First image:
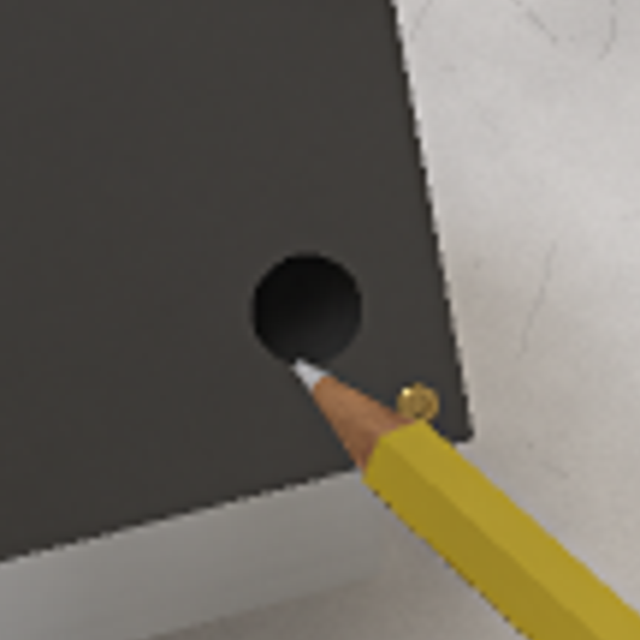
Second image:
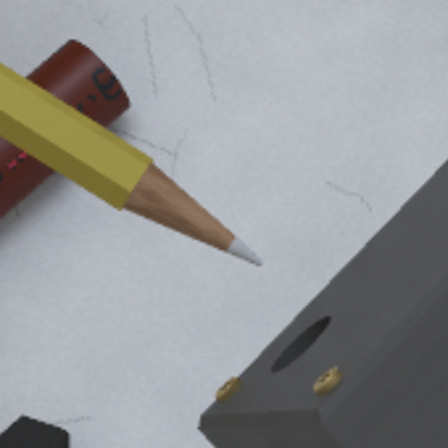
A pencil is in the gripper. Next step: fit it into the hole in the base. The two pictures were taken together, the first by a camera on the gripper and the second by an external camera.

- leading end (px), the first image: [298, 365]
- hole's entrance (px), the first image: [307, 310]
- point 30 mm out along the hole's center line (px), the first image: [398, 399]
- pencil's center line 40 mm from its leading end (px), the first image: [533, 582]
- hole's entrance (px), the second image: [300, 344]
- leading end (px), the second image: [262, 264]
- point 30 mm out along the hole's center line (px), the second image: [143, 179]
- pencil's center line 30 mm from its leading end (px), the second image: [67, 141]
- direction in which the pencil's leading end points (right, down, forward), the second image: [0.84, 0.54, 0.04]
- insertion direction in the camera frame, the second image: [0.66, 0.73, 0.21]
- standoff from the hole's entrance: 10.9 mm
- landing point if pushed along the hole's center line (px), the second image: [318, 323]
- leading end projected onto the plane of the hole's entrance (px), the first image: [268, 334]

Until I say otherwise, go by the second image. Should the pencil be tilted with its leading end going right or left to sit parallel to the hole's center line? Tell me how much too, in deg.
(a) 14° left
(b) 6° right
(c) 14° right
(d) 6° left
a

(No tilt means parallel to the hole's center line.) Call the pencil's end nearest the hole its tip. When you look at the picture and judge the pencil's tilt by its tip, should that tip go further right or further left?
The tip should go further left.

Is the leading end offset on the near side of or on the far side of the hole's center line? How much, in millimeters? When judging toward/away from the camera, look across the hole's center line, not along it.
far side, 2.3 mm

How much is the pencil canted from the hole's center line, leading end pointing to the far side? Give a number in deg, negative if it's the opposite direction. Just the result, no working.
-11

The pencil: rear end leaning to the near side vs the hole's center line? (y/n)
no
